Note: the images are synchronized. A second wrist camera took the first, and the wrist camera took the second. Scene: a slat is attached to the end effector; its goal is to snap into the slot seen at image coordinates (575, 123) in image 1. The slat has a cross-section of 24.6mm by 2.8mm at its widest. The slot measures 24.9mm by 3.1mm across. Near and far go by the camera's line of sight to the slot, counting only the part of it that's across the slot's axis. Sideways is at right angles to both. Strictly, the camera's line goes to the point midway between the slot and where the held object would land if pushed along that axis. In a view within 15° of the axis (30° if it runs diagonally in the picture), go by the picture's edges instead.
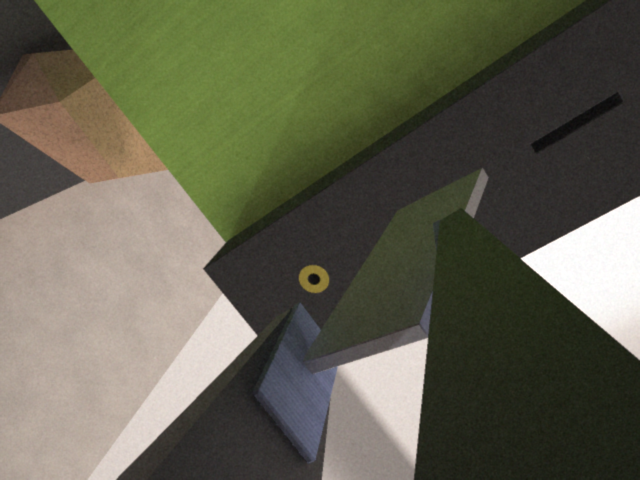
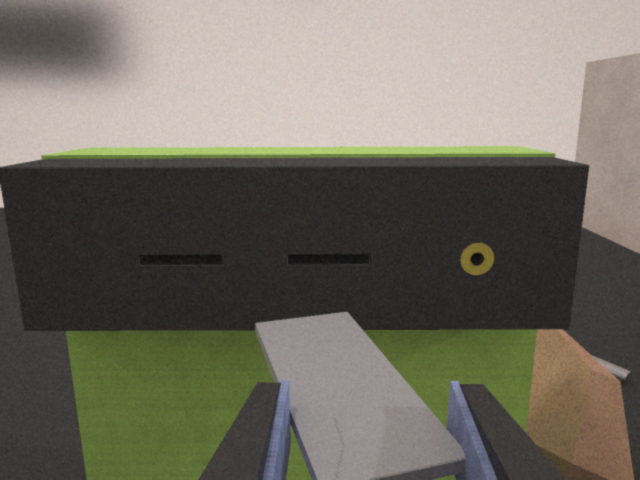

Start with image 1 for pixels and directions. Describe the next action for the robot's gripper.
Swing the slat's back end 14 degrees right and 9 degrees toward the top of the picture, pivoting on its tip. Shift the slat 36.4 mm right and 14.4 mm toward the top of the picture. Then guide it straight in.
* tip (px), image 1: (440, 194)
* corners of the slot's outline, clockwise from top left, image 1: (530, 144), (618, 91), (623, 101), (536, 153)
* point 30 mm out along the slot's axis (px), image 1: (616, 145)
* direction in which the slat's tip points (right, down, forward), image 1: [0.39, -0.48, 0.79]
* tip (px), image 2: (302, 321)
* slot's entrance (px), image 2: (180, 260)
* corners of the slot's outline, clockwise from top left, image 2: (139, 255), (221, 255), (221, 264), (140, 265)
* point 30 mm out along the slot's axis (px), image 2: (147, 294)
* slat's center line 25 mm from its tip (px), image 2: (330, 368)
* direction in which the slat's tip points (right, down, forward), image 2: [-0.29, -0.26, 0.92]
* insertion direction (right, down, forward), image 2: [0.00, -0.25, 0.97]
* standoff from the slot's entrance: 24.9 mm
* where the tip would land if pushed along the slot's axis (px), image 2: (306, 289)
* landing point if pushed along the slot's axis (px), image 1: (436, 170)
